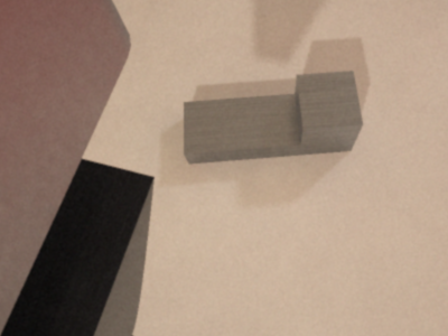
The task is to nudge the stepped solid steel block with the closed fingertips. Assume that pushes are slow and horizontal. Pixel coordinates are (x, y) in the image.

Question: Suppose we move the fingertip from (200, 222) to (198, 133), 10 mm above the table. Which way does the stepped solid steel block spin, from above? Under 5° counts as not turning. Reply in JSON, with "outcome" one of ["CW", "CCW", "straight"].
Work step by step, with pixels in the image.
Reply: In the image, it goes mostly up.
The center of mass is at (284, 121).
The push's line passes left of the center of mass.
Pushing up, left of the center of mass, turns it clockwise.
Answer: {"outcome": "CW"}
